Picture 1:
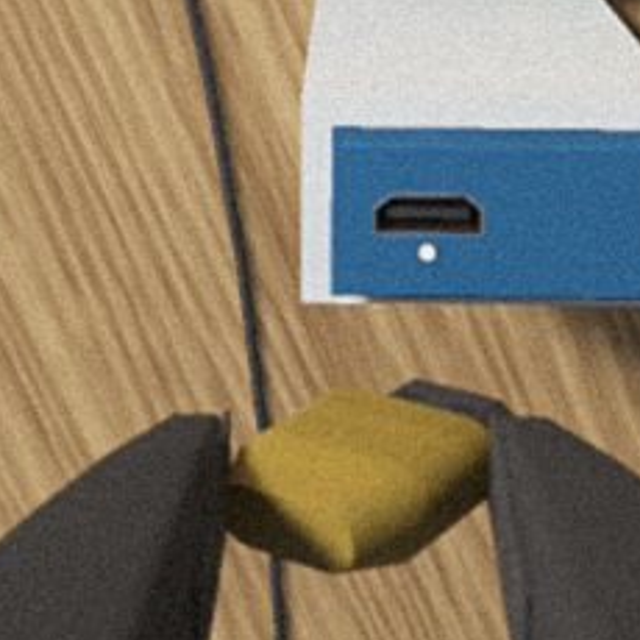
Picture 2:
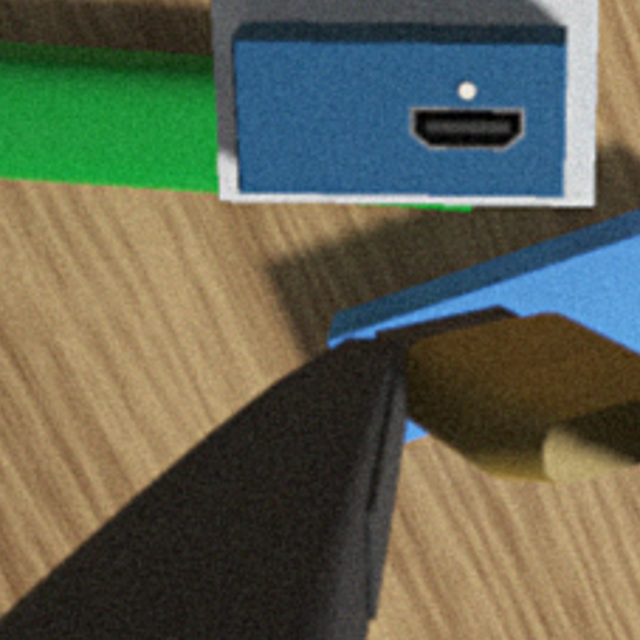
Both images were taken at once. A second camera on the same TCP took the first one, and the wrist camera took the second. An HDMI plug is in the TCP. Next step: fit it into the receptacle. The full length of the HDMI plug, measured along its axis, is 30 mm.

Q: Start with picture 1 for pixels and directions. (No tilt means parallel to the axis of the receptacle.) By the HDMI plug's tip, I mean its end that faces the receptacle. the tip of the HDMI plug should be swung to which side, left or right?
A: left
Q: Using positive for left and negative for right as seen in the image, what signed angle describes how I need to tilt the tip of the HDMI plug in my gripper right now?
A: 33°
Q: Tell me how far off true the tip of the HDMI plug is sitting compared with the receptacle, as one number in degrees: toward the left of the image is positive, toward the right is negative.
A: -33°
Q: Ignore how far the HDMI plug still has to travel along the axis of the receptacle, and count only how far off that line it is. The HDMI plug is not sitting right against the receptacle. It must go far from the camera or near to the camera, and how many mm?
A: Far from the camera, by 1 mm.
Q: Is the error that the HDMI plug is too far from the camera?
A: No
